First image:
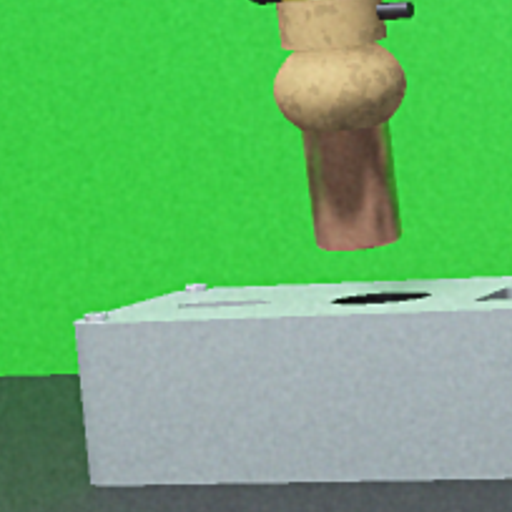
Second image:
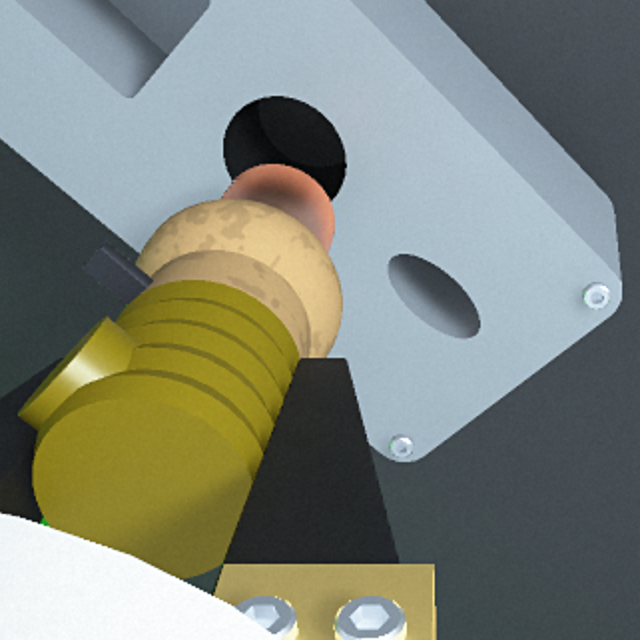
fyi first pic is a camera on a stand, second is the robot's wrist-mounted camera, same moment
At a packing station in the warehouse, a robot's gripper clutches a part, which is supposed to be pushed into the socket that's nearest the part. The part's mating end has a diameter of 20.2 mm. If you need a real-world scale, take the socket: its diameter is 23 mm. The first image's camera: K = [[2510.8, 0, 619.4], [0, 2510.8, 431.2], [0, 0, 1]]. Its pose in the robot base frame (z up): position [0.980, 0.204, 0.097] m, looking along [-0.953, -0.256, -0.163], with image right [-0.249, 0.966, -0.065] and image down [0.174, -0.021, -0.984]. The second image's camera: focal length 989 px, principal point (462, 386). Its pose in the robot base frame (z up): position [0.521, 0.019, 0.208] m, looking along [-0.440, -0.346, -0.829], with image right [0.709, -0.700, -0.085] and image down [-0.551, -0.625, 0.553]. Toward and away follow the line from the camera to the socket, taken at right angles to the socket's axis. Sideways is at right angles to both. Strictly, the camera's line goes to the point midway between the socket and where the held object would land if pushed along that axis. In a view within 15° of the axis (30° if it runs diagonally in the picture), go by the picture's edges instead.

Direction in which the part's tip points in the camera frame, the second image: [0.00, -0.48, 0.88]
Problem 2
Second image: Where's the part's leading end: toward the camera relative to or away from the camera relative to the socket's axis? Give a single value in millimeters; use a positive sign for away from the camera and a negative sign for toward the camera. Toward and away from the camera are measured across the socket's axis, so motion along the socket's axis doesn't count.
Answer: 4.3
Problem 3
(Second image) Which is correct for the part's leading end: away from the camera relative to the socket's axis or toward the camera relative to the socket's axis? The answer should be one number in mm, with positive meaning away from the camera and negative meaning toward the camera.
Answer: 4.3
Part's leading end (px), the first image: (359, 241)
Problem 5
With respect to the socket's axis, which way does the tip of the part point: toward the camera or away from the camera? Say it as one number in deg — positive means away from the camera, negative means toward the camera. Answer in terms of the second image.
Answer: 7
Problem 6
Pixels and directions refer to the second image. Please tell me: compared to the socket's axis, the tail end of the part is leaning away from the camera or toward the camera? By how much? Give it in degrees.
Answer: Toward, 7°
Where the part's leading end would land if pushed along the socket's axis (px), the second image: (295, 190)
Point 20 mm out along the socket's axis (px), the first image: (373, 210)
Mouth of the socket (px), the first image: (380, 298)
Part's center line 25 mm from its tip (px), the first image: (345, 134)
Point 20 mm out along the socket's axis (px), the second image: (256, 202)
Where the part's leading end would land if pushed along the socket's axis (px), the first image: (363, 297)
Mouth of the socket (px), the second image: (284, 158)
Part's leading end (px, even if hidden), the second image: (278, 218)
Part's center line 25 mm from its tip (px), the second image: (252, 273)
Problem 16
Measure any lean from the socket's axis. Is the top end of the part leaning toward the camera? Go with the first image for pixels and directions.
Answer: Yes
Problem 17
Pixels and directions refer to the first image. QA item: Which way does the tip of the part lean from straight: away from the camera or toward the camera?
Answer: The tip leans 6° away from the camera.
